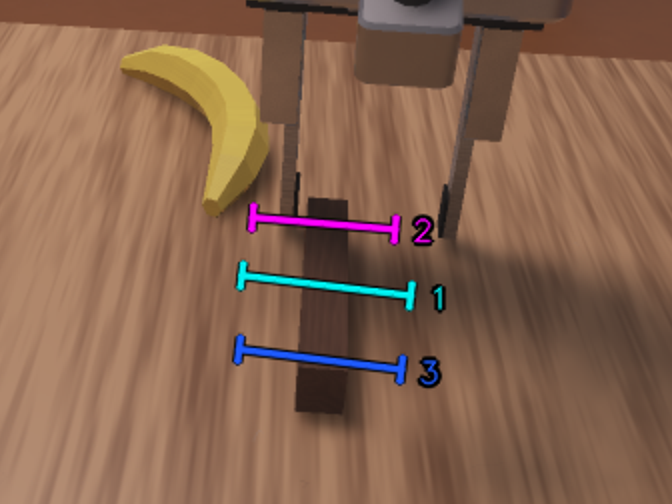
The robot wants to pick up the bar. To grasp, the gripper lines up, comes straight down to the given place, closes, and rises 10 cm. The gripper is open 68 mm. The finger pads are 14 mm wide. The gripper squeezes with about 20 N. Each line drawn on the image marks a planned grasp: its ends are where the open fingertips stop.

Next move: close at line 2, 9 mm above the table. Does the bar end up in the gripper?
Yes
